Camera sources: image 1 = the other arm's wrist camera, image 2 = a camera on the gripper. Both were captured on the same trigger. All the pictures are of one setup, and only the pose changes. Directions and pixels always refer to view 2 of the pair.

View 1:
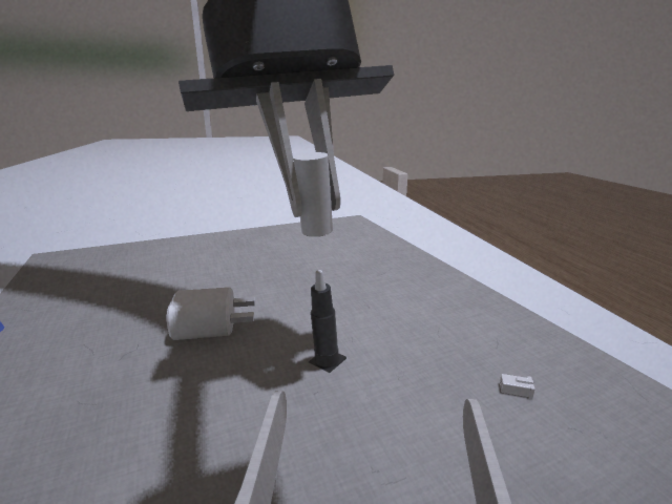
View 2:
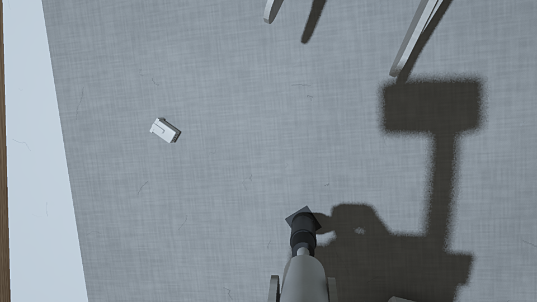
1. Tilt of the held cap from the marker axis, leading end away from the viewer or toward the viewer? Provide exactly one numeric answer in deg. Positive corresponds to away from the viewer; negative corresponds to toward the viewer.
0
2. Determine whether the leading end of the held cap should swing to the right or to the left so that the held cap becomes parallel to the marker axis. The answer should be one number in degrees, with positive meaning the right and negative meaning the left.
0
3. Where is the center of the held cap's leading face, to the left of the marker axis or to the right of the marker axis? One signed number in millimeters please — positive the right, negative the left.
0.4
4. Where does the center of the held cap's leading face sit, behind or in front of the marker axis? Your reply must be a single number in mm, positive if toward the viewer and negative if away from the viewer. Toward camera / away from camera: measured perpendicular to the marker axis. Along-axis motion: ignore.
5.9

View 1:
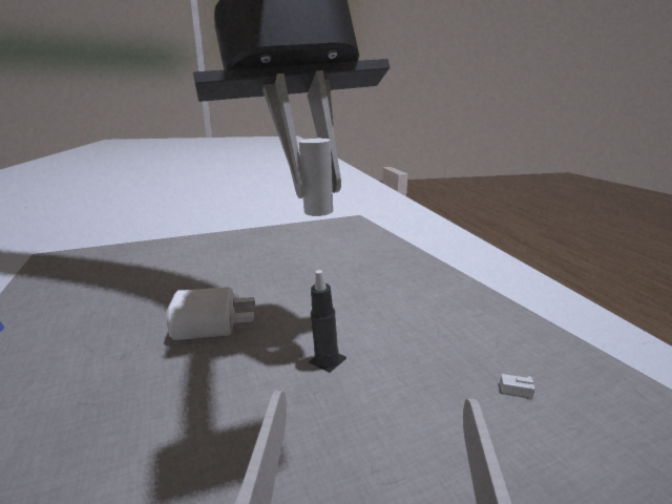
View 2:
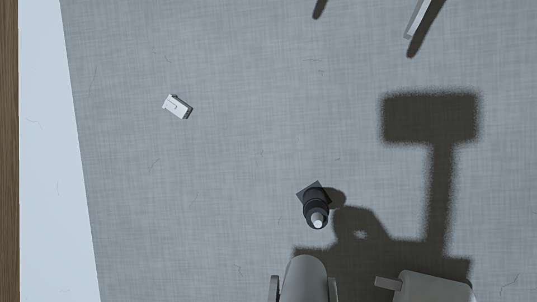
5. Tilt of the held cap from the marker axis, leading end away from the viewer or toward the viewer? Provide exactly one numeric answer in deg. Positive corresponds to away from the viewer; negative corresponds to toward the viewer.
-1
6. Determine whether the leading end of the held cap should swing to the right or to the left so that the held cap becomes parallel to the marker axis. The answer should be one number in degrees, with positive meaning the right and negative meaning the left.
-2
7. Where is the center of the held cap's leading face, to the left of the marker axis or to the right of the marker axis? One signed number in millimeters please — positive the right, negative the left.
-6.7
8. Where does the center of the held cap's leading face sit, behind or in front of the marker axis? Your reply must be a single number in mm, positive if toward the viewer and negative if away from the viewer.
-11.2

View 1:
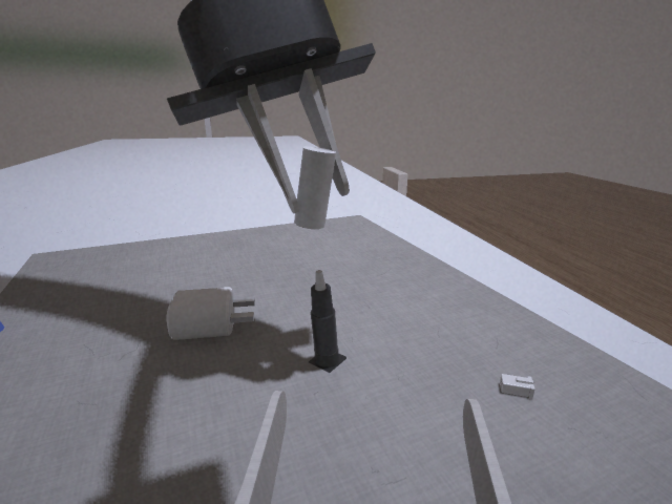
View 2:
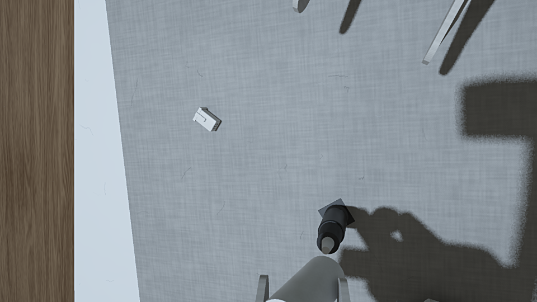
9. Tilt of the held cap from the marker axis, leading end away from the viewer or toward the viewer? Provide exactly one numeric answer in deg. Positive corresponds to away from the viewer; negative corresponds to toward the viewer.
-3
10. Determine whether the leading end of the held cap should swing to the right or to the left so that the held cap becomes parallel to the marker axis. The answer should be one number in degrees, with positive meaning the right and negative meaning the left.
-13
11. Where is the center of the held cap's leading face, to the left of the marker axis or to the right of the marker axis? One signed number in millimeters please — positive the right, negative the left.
2.7
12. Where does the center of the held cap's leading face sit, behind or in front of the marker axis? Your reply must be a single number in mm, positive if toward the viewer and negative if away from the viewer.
1.5

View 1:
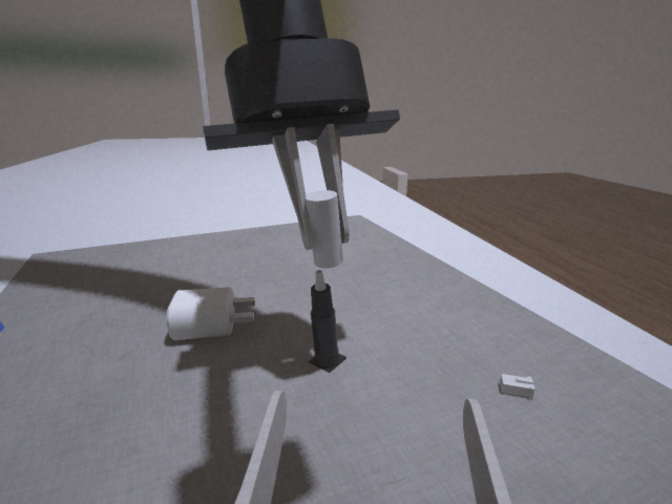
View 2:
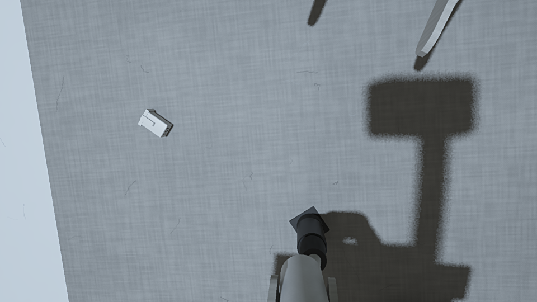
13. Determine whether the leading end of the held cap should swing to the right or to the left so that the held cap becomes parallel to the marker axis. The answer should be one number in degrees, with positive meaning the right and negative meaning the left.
2
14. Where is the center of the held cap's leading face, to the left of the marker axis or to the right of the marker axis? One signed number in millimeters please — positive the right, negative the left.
-5.6
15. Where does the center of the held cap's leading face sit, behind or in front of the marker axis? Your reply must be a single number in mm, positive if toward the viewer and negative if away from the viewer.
1.4

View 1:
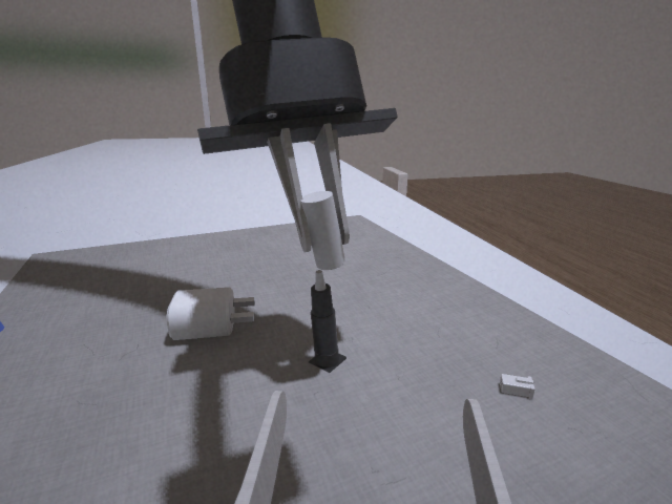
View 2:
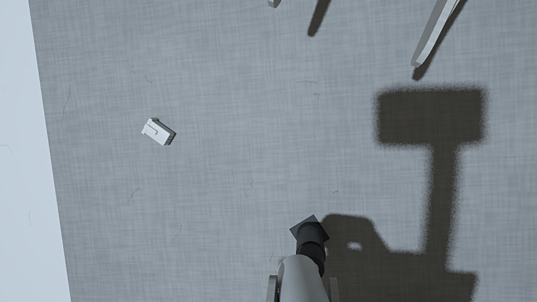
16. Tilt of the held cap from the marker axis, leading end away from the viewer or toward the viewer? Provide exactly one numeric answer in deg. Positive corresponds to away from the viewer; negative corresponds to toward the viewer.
-2
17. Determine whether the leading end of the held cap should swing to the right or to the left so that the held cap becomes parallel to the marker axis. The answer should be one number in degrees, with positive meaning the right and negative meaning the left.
7
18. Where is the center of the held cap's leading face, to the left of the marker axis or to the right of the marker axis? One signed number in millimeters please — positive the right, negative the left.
-5.8
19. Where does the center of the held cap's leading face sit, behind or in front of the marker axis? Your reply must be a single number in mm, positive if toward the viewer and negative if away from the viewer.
4.6

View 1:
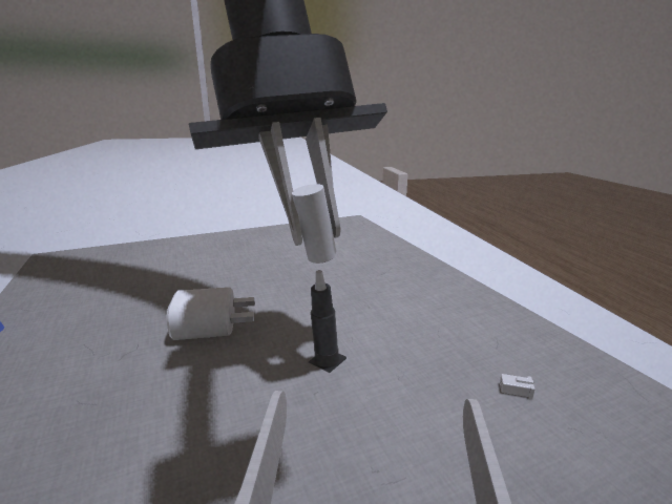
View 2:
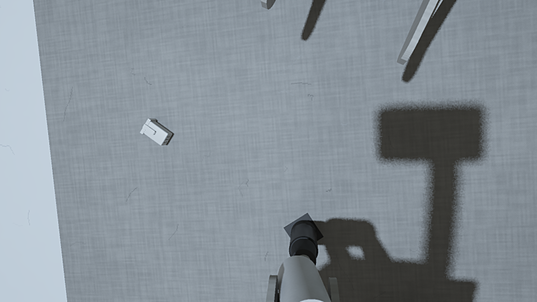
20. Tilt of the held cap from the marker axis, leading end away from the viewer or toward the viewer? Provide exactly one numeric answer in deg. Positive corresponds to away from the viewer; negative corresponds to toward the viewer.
0
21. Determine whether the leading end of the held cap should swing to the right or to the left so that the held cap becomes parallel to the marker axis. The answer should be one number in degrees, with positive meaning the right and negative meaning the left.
7
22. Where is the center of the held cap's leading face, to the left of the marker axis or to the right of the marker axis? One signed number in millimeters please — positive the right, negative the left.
-2.4
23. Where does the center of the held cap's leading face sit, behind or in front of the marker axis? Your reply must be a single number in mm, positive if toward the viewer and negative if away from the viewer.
1.2
